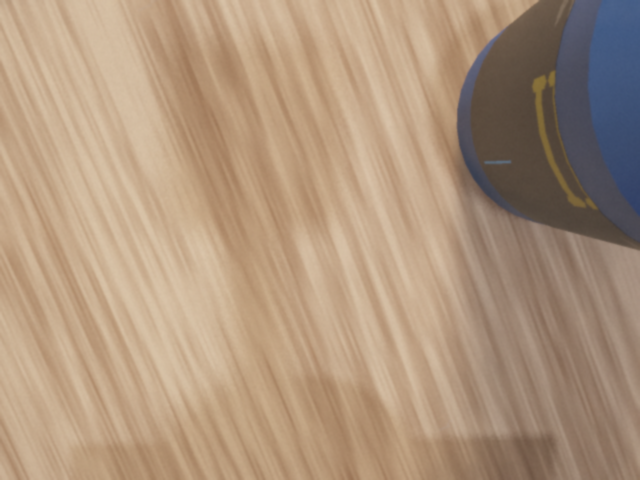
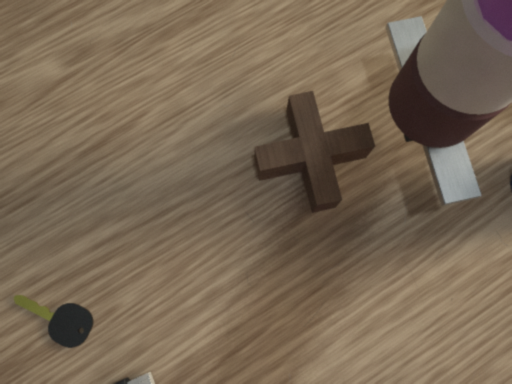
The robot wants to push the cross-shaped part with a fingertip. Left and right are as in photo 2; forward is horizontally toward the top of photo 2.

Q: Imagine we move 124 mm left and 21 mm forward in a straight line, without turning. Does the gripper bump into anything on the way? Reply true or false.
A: true
